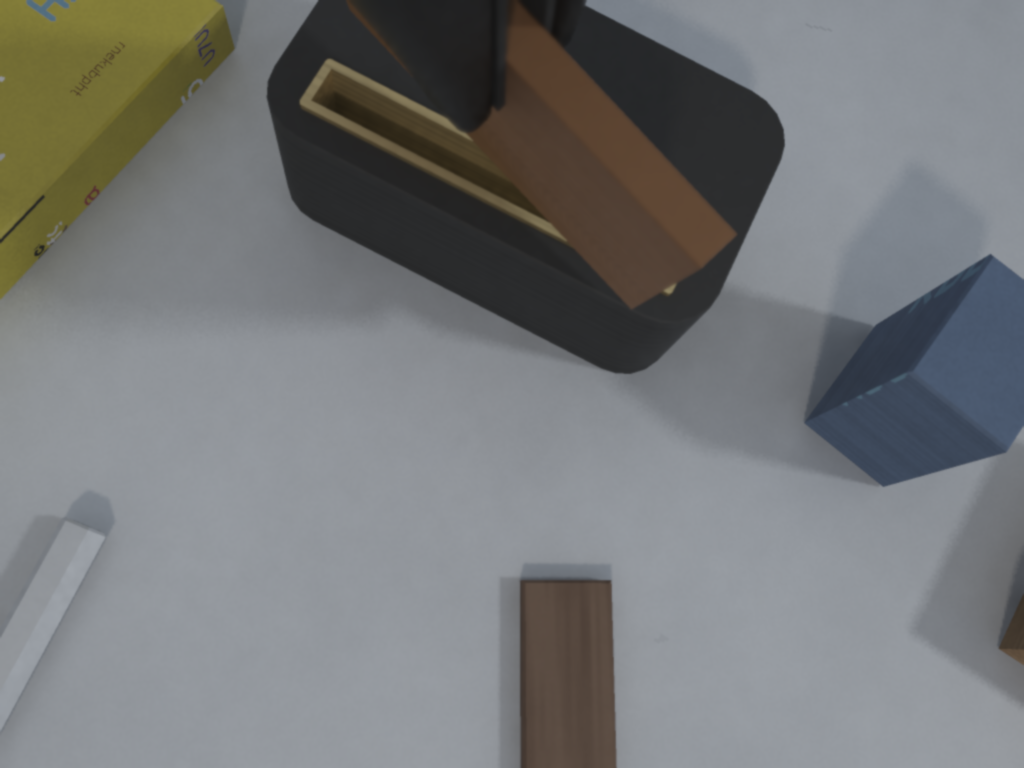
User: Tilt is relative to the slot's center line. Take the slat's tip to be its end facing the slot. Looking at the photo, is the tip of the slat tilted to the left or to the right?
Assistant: To the right.
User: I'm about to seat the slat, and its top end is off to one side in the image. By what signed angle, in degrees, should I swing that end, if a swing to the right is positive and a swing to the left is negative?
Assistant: 3°
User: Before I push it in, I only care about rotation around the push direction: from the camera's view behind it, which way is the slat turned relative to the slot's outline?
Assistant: Clockwise
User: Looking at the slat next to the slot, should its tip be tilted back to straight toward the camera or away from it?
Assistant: Its tip should be tilted back toward the camera.
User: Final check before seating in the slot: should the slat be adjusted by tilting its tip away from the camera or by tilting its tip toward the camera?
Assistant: It should be adjusted by tilting its tip 15° toward the camera.
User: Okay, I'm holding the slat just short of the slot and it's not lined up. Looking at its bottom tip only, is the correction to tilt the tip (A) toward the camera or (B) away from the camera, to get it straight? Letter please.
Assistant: A
